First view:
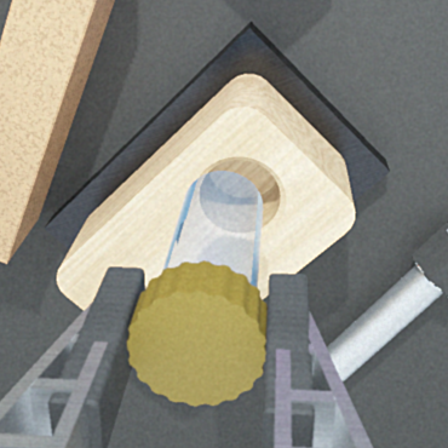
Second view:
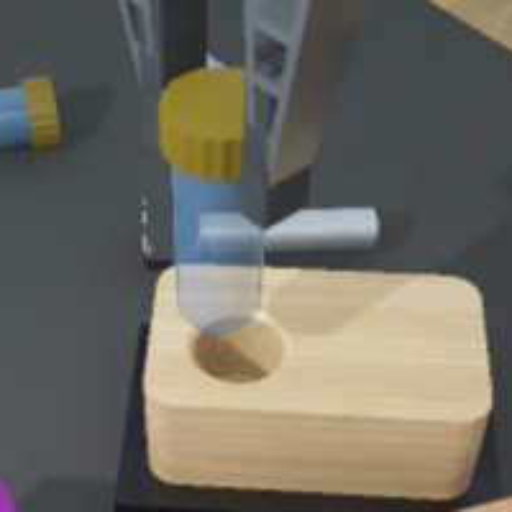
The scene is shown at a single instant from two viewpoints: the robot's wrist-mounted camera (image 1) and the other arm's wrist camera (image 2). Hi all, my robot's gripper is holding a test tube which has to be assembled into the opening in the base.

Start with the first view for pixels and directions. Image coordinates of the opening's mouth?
(239,199)

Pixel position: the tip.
(223,205)

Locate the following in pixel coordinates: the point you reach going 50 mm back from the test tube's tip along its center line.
(202,316)

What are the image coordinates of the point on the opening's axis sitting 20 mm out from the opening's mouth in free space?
(235,231)

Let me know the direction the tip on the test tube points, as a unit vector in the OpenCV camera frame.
[0.04, -0.40, 0.92]

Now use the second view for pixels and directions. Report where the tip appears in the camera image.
(218,304)

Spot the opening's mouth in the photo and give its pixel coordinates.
(239,344)

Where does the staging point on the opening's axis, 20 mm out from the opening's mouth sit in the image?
(240,291)

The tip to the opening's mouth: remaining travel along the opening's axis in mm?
24.0 mm

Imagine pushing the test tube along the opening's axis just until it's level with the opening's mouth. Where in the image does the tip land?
(218,368)

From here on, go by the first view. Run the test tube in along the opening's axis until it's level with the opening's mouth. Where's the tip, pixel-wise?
(230,169)

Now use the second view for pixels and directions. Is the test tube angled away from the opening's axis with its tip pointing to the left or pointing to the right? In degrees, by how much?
0°

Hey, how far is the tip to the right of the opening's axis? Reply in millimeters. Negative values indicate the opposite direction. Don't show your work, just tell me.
-5.5

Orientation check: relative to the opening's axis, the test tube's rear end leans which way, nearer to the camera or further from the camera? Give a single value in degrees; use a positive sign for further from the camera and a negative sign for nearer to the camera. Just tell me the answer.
0

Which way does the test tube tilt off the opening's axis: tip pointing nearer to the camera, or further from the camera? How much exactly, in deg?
0°

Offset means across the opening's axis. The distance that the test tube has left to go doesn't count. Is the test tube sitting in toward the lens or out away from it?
in

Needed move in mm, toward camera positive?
-8.8 mm

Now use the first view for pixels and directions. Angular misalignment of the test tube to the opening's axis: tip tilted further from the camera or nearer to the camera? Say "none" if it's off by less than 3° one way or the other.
none
